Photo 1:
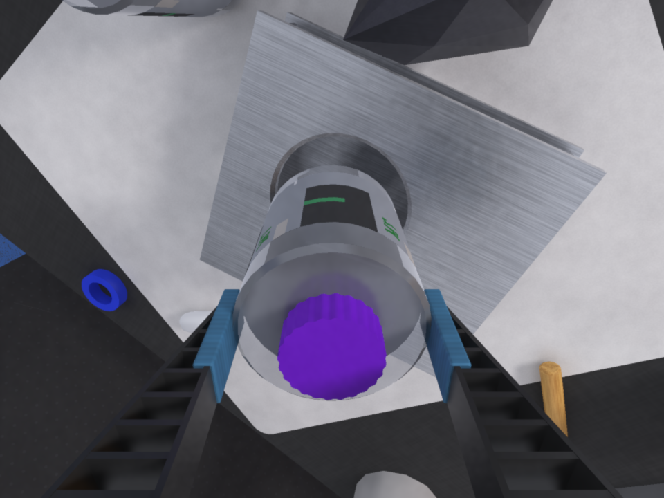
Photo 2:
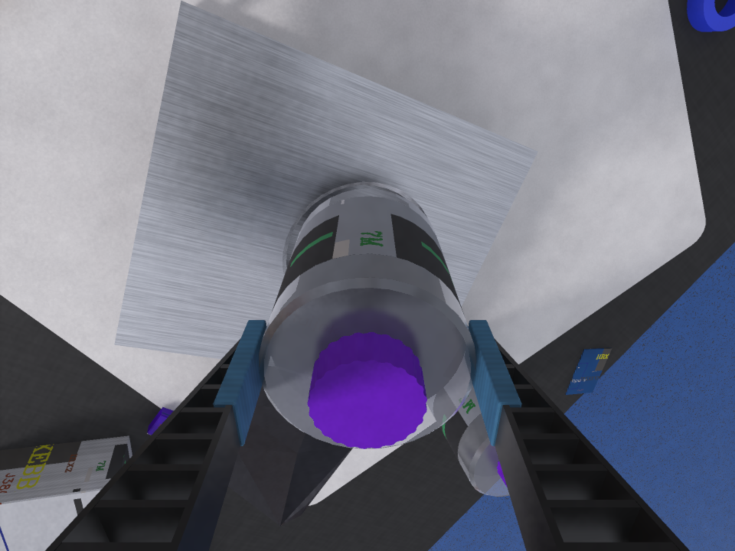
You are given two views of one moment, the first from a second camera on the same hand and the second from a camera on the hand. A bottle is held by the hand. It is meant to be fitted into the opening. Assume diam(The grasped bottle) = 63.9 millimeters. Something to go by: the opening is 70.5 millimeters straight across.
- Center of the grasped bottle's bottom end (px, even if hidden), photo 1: (332, 227)
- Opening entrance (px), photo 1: (337, 206)
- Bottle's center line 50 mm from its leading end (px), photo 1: (332, 281)
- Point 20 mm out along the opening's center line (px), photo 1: (326, 223)
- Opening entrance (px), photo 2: (361, 258)
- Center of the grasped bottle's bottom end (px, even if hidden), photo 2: (367, 256)
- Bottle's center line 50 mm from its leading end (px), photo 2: (367, 318)
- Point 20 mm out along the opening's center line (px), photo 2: (372, 277)
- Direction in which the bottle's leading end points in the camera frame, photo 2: [0.00, -0.47, 0.88]
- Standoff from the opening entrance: 11.1 mm
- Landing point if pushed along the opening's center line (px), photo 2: (361, 246)
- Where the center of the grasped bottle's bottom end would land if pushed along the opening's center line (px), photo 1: (337, 217)

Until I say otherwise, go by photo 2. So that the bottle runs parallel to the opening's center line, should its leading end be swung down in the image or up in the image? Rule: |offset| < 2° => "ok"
ok

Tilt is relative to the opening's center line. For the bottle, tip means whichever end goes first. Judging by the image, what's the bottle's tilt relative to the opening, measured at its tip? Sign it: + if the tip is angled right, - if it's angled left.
15.5°

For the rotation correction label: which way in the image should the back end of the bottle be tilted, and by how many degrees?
Right, 15.5°

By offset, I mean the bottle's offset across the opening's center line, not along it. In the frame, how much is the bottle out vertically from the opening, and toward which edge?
6.2 mm, toward the top edge

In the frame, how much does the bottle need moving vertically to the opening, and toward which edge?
6.2 mm, toward the bottom edge
